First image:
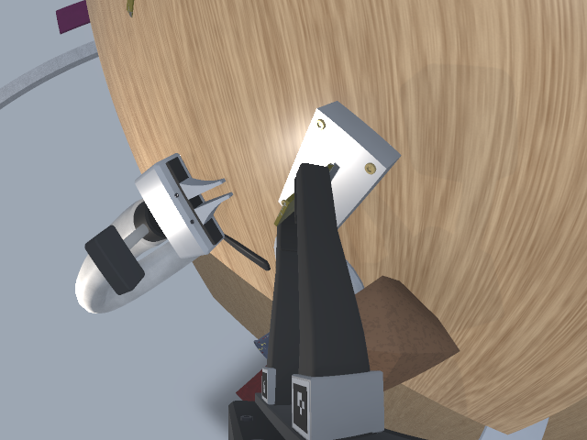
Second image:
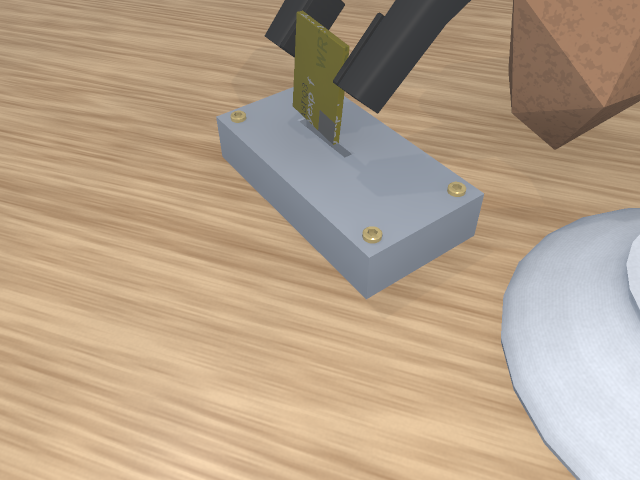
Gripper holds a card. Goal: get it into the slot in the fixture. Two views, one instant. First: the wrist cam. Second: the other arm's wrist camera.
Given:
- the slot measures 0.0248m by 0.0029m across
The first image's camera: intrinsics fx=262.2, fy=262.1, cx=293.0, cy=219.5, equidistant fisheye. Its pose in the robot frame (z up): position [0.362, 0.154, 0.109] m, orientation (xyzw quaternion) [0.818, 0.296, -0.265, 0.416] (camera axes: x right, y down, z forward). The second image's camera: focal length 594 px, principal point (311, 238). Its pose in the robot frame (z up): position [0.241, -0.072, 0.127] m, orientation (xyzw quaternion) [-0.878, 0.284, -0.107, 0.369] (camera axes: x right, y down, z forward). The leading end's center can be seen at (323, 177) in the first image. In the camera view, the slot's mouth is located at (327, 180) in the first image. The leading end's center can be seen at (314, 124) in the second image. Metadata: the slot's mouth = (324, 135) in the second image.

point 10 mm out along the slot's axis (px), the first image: (315, 189)
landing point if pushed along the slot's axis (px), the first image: (327, 174)
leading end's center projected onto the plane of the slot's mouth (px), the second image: (315, 133)
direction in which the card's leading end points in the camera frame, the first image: [0.65, -0.59, 0.48]
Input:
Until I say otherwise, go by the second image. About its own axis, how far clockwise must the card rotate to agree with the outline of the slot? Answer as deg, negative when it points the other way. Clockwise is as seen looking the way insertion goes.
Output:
-3
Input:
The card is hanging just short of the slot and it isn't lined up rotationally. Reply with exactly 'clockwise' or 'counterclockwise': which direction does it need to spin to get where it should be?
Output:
counterclockwise
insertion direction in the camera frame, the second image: [0.02, 0.71, 0.70]
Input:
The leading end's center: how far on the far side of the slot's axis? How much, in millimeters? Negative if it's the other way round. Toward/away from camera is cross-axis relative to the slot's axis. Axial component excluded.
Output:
1.3
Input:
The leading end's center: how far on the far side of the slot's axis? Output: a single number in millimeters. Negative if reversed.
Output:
1.3
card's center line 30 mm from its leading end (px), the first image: (283, 211)
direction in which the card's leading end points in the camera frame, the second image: [-0.06, 0.71, 0.70]
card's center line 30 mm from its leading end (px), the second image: (321, 34)
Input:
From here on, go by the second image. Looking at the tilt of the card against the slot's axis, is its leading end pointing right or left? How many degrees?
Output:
left, 5 degrees
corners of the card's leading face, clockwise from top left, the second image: (292, 106), (298, 105), (338, 143), (333, 145)
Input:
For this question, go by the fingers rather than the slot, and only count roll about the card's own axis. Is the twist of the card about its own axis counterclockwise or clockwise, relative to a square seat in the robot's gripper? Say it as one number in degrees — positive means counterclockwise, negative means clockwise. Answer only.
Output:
-3
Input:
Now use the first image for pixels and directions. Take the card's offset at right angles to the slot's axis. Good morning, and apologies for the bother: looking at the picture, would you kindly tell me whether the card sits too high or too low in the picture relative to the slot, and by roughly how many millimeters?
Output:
Too high, by 2.5 mm
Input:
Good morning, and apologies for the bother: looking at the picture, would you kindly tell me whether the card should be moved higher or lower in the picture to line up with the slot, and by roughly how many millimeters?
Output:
Lower, by 2.5 mm
